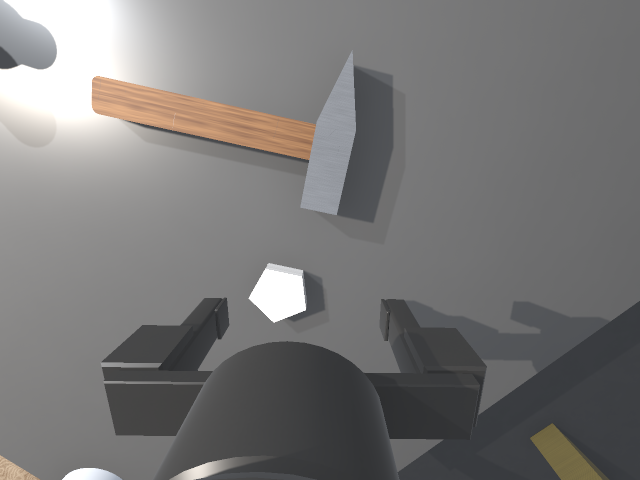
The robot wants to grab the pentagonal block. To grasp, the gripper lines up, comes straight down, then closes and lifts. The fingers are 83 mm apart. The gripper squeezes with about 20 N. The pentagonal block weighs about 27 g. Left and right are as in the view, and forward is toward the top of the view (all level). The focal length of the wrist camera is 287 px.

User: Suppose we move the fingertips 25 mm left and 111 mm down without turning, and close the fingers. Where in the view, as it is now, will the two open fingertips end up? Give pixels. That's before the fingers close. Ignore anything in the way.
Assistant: [239, 251] and [329, 252]

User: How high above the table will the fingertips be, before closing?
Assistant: 3 mm

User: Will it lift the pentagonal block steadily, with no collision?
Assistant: No.

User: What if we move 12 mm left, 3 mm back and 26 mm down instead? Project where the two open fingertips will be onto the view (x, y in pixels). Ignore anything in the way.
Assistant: [222, 294] and [352, 295]

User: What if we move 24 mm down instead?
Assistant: [240, 292] and [372, 293]
